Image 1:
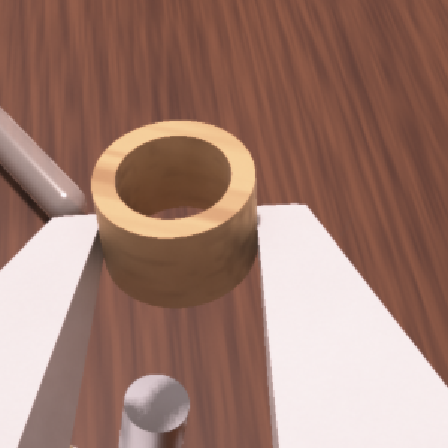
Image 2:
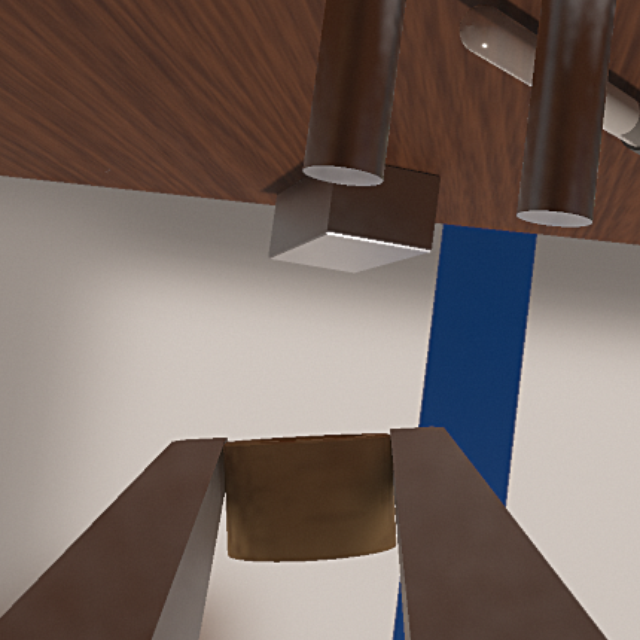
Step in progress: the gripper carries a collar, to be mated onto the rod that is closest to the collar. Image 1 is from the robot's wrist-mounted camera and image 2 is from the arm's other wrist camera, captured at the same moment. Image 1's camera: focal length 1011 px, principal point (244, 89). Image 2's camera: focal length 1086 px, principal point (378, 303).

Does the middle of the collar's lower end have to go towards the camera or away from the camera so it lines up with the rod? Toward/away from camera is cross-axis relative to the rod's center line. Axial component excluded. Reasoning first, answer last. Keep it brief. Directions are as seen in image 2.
Image 2: leading end at (307, 437), rod at (342, 176)
Image 1: leading end at (181, 247), rod at (157, 402)
Let g be the gap along the axis, d the offset away from image 2's camera, and s the offset to the right in image 2
s ≈ -0.1 mm
In image 2 it looks 32.9 mm out along the axis: 0.98 g + 0.21 d = 32.9
In image 1 it looks 20.4 mm out along the axis: 0.54 g + 0.84 d - 0.05 s = 20.4
Solving: g = 32.9 mm, d = 3.1 mm
Final answer: towards

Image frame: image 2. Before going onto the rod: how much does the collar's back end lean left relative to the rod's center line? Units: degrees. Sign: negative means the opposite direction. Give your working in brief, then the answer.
Leading end at (307, 437)
10 mm back along its center line: (311, 518)
If it were straight, that would be at (296, 518)
The difference has a component of 14.2 px right
At about 8.04 px/mm, that's 14.2 / 8.04 = 1.8 mm
Its back end leans asin(1.8 / 10) = 10° that way, so its leading end points left
Final answer: -10

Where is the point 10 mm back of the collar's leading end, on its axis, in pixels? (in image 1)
(175, 196)

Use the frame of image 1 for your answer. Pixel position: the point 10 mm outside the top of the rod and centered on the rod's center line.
(163, 365)

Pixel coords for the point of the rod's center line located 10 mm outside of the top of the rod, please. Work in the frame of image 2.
(332, 254)

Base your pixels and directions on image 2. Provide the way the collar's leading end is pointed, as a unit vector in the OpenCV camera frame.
[-0.05, -0.99, 0.09]

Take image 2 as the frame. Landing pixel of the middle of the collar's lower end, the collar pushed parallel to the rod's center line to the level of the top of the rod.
(341, 181)

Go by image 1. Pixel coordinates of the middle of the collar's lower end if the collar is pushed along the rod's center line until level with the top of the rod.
(159, 384)
